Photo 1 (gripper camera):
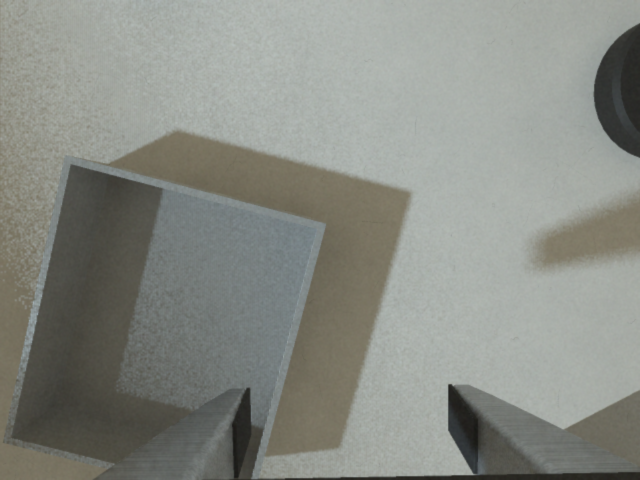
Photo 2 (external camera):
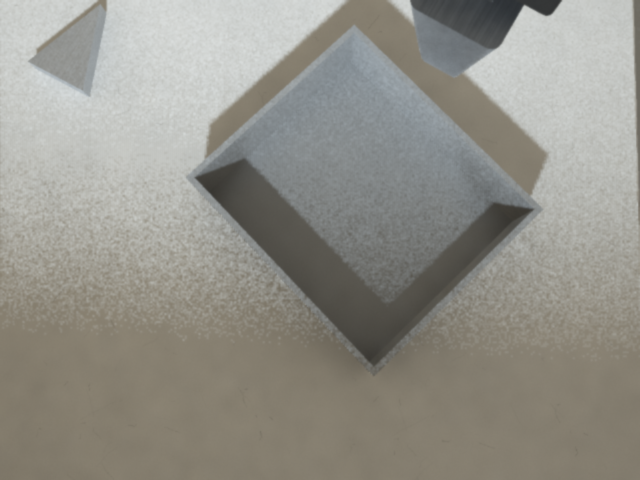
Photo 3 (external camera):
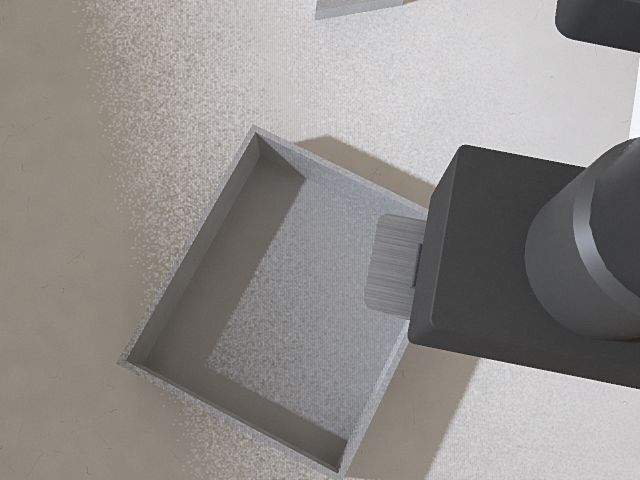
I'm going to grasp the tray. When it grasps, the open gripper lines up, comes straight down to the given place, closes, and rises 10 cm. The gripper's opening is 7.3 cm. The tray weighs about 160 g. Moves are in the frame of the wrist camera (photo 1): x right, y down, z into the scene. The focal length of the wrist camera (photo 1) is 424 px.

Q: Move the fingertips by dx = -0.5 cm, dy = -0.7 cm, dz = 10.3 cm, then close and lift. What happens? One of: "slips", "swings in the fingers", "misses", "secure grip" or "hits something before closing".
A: secure grip
